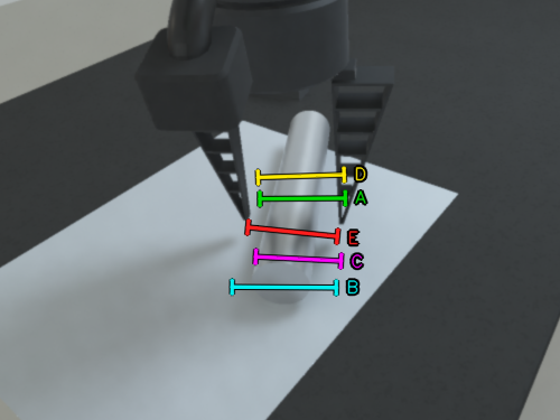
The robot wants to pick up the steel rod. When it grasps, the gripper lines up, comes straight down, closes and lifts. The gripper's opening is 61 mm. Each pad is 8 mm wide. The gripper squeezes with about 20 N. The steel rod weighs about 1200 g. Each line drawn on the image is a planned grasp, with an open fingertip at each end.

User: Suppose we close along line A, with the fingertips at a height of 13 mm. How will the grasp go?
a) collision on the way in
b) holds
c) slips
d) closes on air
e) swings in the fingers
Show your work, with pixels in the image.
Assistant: Open fingertips: [259, 198] and [345, 198]
Way in: clear.
The fingers overlap it by 21 mm from their tips.
Width at the pads: 33 mm
Once gripped, the pads press on it head-on.
Weight: about 1200 g
Center of mass: [298, 191], 3 mm horizontally from the middle of where it's gripped
The pads can hold that.
Answer: b
